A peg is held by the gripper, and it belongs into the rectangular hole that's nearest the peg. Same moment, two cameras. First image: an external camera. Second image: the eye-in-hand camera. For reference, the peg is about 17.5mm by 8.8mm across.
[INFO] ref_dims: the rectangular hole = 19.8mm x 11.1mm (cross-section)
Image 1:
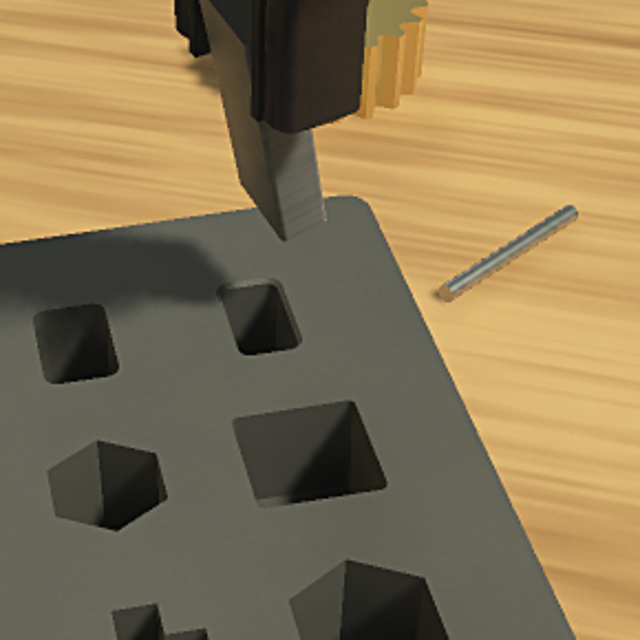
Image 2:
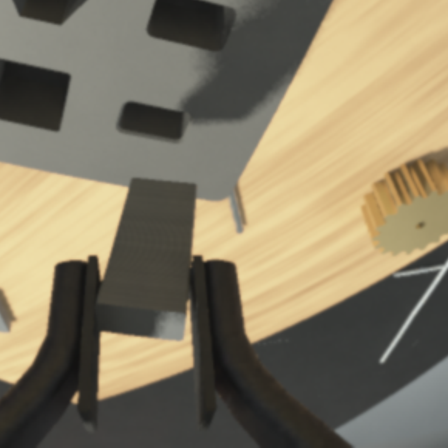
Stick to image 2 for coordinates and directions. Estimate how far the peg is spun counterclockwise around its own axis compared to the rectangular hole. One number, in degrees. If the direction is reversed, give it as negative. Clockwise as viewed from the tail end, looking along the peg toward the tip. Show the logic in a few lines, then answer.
Across its tip, its midline runs from x=130, y=190 to x=196, y=197
Matched to the rectangular hole, that would run from x=131, y=184 to x=194, y=203
So it's rolled about 14° counterclockwise
Final answer: 14
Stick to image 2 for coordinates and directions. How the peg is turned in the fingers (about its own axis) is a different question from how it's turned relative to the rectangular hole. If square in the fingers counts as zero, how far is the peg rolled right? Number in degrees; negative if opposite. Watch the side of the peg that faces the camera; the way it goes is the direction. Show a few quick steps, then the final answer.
Across its tip, its midline runs from x=130, y=190 to x=196, y=197
Square in the fingers, that would run from x=130, y=191 to x=196, y=196
So it's rolled about 2° right
Final answer: 2
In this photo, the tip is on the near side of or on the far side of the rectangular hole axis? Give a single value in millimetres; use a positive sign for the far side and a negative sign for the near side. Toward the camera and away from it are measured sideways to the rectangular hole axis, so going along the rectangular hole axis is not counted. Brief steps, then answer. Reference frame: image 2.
Image 2: tip at x=163, y=194, rectangular hole at x=154, y=122
Image 1: tip at x=282, y=200, rectangular hole at x=258, y=315
Let g be the gap along the axis, d the offset away from image 2's camera, and s the offset to the right in image 2
s ≈ 1.8 mm
In image 2 it looks 18.9 mm out along the axis: 0.66 g + 0.75 d - 0.01 s = 18.9
In image 1 it looks 3.9 mm across the axis (right is positive): 0.86 d - 0.51 s = 3.9
Solving: g = 22.3 mm, d = 5.6 mm
Final answer: 5.6
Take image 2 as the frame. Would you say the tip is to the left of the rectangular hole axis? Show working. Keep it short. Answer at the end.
Tip at x=163, y=194, rectangular hole at x=154, y=122
Gap along the axis ≈ 22.5 mm
Pushed straight in, it lands at x=161, y=137
Its miss has a component of 6.2 px right
Scale that way ≈ 3.42 px/mm
Offset = 6.2 / 3.42 = 1.8 mm
Final answer: No
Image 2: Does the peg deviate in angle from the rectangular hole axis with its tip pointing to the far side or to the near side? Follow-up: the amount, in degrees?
14° to the far side
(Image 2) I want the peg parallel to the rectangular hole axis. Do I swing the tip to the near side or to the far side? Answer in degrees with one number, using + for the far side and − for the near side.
-14
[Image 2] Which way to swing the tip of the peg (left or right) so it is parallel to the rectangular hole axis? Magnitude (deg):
7° left
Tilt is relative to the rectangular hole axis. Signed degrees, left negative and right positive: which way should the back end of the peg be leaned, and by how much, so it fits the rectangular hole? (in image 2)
+7°
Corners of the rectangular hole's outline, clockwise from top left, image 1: x=218, y=287, x=275, y=278, x=300, y=345, x=240, y=354
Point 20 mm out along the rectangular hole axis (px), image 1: x=259, y=226
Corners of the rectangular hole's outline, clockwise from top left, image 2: x=125, y=101, x=193, y=115, x=181, y=142, x=116, y=130
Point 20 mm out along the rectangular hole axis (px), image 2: x=155, y=173
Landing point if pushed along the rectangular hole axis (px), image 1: x=279, y=300
